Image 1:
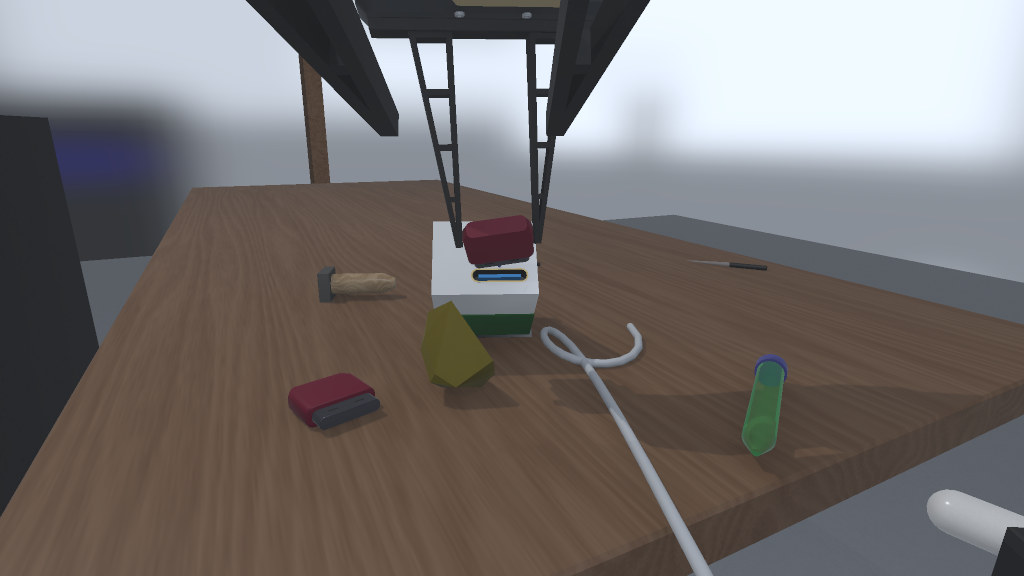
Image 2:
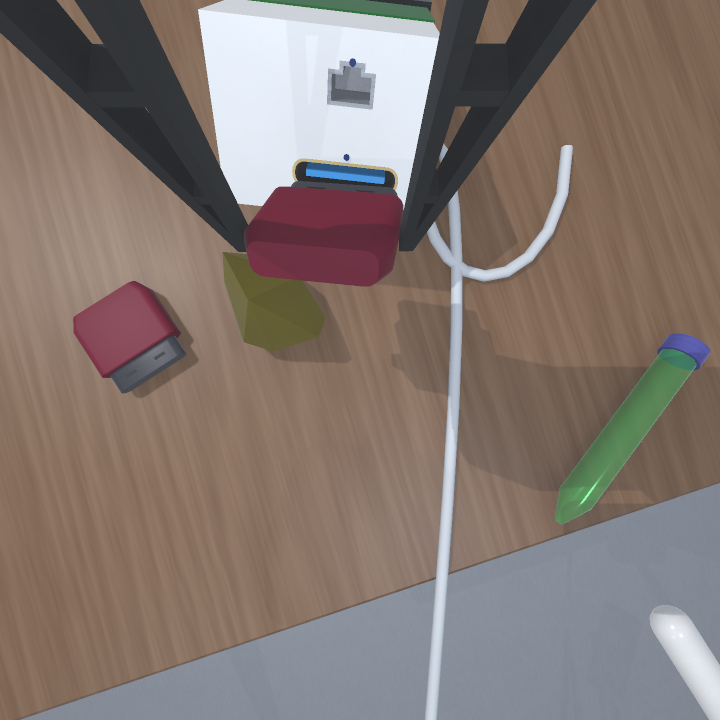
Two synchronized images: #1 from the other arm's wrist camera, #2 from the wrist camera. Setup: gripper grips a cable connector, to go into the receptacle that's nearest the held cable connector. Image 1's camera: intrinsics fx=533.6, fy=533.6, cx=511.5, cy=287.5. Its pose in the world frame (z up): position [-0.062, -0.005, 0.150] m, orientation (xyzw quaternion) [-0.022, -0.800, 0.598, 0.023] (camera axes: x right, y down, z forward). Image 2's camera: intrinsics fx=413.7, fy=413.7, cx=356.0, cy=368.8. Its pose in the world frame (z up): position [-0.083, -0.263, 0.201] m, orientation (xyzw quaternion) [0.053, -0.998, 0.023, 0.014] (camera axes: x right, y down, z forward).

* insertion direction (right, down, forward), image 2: [0.05, -0.72, 0.70]
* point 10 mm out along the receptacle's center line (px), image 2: (343, 189)
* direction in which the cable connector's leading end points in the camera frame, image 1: [0.06, 0.40, 0.91]
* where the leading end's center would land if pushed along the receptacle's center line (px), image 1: (500, 273)
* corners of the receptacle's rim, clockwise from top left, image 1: (472, 269), (526, 269), (526, 280), (472, 280)
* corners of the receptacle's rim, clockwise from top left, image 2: (295, 160), (396, 171), (393, 194), (295, 183)
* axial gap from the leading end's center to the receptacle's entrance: 17.8 mm
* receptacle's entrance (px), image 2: (345, 177)
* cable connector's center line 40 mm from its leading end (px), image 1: (496, 226)
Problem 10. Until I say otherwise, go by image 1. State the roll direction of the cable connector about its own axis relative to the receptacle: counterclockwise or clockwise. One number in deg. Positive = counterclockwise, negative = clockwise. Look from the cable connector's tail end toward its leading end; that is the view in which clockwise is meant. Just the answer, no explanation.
5
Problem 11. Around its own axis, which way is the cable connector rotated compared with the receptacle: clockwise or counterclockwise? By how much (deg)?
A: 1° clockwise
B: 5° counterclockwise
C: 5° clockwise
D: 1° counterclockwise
B
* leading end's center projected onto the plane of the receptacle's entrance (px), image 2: (347, 173)
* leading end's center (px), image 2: (343, 195)
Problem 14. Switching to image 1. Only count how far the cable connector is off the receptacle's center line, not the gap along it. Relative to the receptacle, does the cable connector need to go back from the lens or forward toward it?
Forward toward the lens, 1.6 mm.
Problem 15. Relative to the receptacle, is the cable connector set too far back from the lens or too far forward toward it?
Too far back from the lens, 1.6 mm.
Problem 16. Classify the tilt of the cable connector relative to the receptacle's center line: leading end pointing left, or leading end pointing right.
right
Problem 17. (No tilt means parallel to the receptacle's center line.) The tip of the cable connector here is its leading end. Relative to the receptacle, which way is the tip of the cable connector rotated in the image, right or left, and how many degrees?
Right, 7 degrees
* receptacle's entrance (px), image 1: (499, 275)
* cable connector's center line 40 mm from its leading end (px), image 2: (312, 263)
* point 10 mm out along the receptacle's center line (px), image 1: (500, 268)
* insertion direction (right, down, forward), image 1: [-0.06, 0.42, 0.90]
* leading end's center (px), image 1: (501, 260)
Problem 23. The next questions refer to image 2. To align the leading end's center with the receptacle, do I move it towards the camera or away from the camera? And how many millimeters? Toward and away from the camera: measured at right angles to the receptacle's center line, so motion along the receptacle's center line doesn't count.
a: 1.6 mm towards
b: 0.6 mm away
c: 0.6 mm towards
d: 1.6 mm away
d
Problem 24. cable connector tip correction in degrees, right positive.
-7
